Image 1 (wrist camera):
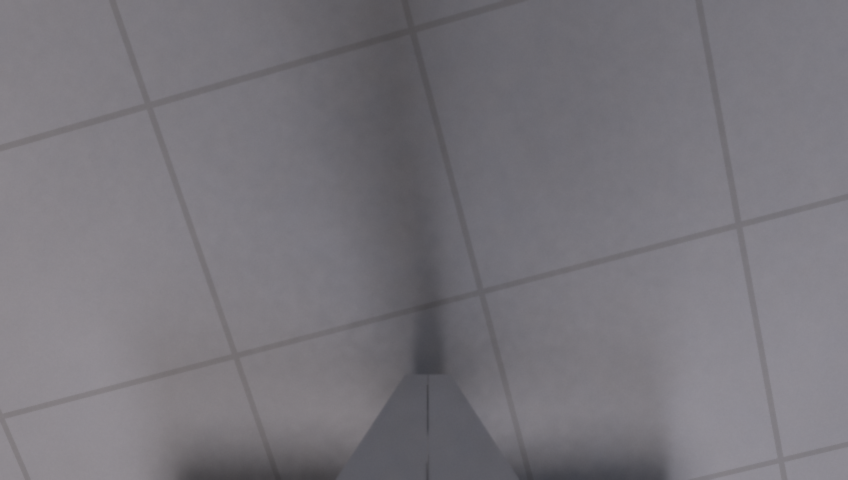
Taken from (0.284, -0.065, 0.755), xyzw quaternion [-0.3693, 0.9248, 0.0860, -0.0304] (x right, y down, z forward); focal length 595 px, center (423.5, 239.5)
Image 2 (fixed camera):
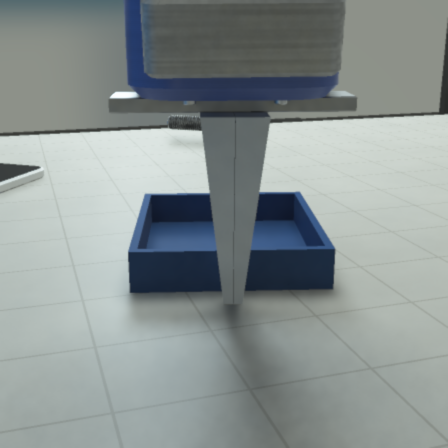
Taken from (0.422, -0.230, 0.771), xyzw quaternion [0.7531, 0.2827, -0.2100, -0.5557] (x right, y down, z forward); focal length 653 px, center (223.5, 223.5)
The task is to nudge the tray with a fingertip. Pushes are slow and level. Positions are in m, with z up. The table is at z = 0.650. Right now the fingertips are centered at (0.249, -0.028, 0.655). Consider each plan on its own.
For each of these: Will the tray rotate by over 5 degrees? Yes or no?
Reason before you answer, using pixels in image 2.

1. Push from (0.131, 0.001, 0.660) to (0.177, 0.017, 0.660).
Center of mass: (226, 242)
Path: (109, 222) to (186, 231)
The line of the push goes through the center of mass.
That leaves almost no lever to turn it.
Answer: No

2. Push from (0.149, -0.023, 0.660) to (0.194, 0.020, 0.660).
Center of mass: (226, 242)
Path: (97, 238) to (212, 236)
The line of the push goes through the center of mass.
That leaves almost no lever to turn it.
Answer: No

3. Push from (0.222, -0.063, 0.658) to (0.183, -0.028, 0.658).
Center of mass: (226, 242)
Path: (128, 299) to (131, 257)
Looking along the push, its line passes 0.051 m left of the center of mass.
Pushing on the left turns it clockwise.
Answer: Yes

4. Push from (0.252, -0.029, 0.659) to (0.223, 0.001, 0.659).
Center of mass: (226, 242)
Path: (235, 292) to (230, 259)
The line of the push goes through the center of mass.
That leaves almost no lever to turn it.
Answer: No

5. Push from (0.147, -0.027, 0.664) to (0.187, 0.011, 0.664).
Center of mass: (226, 242)
Path: (88, 232) to (191, 230)
Looking along the push, its line passes 0.002 m right of the center of mass.
That leaves almost no lever to turn it.
Answer: No

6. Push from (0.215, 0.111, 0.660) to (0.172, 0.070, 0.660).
Center of mass: (226, 242)
Path: (335, 207) to (239, 208)
Looking along the push, its line passes 0.052 m right of the center of mass.
Pushing on the right turns it counterclockwise.
Answer: Yes
